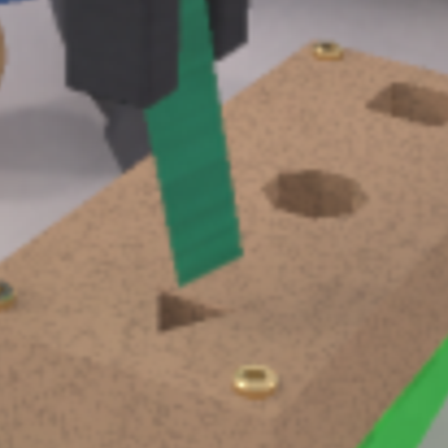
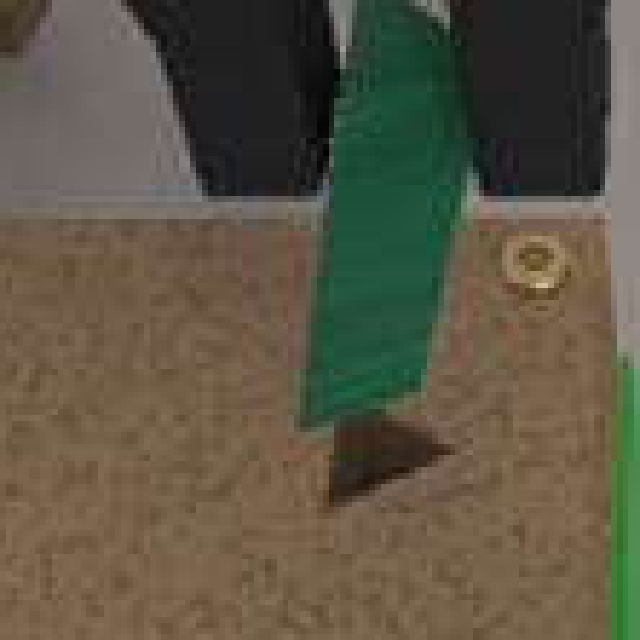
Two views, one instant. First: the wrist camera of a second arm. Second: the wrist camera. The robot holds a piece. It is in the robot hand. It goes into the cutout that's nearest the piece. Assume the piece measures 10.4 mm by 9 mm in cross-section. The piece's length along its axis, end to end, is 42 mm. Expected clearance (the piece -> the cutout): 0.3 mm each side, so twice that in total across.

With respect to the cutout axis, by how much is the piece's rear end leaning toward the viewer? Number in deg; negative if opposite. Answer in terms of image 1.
11
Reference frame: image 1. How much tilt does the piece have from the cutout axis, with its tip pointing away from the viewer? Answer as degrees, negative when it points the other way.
11
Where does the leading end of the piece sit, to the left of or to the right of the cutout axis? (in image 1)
Right
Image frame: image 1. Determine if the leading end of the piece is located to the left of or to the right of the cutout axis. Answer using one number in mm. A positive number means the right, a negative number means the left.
2
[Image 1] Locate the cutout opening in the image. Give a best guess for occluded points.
(183, 309)
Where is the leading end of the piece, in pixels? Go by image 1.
(199, 261)
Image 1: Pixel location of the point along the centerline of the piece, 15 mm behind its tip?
(184, 173)
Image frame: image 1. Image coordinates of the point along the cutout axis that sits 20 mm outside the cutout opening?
(188, 179)
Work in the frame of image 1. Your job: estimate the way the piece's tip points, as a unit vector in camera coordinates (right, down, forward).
[0.06, 0.74, 0.67]
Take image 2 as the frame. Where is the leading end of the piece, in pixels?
(342, 380)
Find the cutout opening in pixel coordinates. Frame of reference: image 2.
(371, 446)
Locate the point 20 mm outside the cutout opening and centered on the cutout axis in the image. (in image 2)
(330, 298)
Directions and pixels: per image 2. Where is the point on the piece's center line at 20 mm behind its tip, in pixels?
(365, 239)
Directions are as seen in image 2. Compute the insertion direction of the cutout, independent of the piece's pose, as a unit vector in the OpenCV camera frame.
[0.00, 0.61, 0.80]
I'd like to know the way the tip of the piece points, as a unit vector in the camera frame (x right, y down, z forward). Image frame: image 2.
[-0.24, 0.54, 0.81]
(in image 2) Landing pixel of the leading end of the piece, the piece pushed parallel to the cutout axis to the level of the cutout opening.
(357, 430)
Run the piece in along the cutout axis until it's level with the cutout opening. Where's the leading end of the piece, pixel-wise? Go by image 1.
(197, 308)
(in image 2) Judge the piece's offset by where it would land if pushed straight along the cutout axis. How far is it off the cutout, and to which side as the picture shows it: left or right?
1 mm to the left
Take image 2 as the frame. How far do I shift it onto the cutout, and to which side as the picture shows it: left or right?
1 mm to the right
